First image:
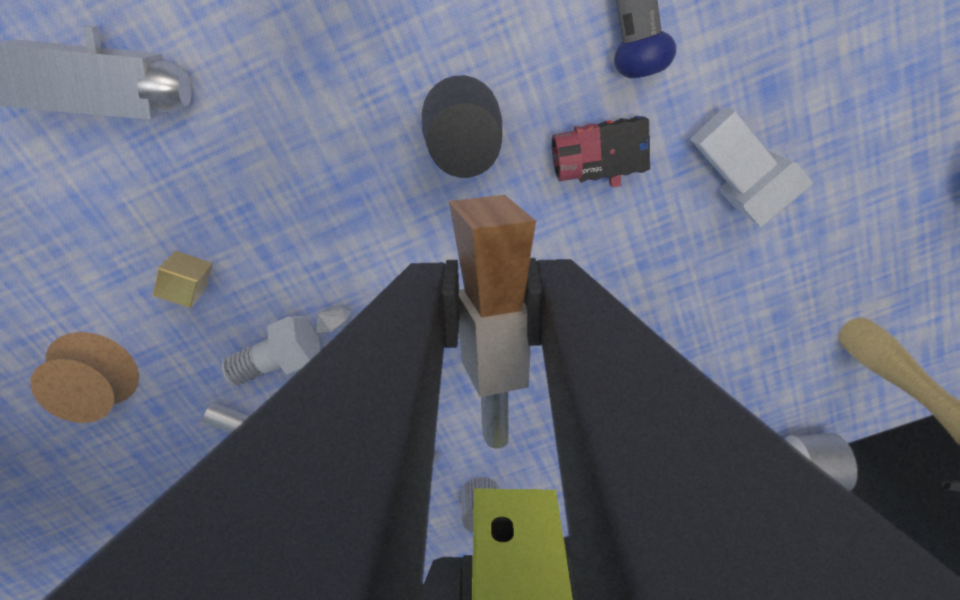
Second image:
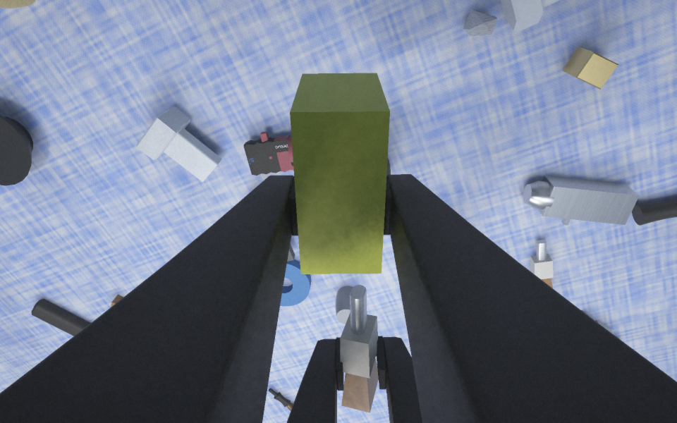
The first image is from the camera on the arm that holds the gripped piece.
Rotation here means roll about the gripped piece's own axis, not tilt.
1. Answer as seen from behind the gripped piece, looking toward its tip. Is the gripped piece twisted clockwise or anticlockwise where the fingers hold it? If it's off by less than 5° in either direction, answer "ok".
Anticlockwise
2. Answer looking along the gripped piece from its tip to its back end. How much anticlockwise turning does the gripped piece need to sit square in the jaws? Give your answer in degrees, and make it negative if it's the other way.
+17
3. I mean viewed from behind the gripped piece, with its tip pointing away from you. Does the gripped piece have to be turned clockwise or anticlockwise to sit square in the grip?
Clockwise
